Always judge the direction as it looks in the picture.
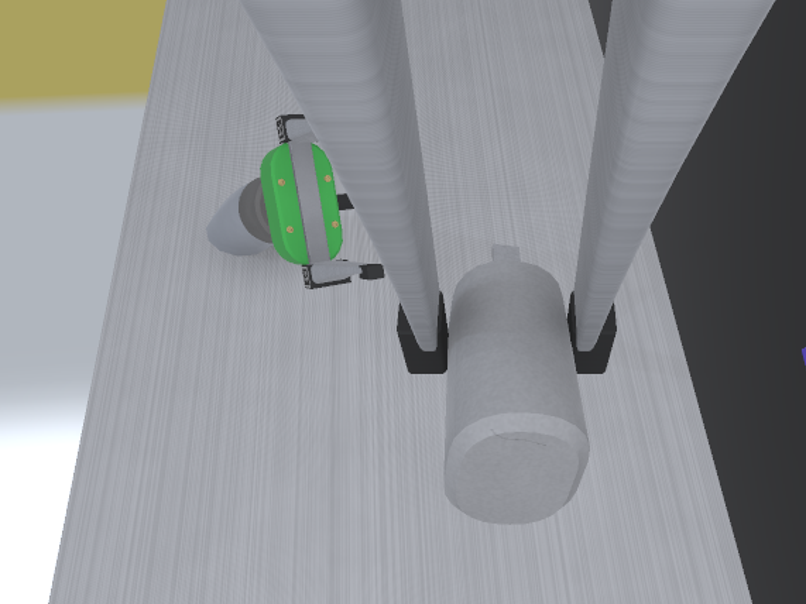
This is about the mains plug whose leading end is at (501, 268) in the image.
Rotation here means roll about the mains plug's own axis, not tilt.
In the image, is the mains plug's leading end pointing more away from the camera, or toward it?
Away

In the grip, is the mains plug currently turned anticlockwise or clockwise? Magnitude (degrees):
Clockwise, 9 degrees
